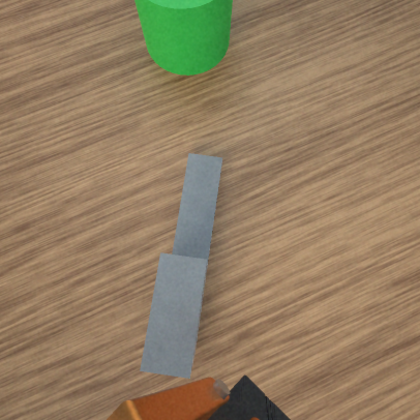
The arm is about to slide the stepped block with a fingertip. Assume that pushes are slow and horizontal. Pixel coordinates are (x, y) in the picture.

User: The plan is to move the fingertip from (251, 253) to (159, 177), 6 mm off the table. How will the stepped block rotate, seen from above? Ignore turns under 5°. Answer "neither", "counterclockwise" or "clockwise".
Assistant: counterclockwise
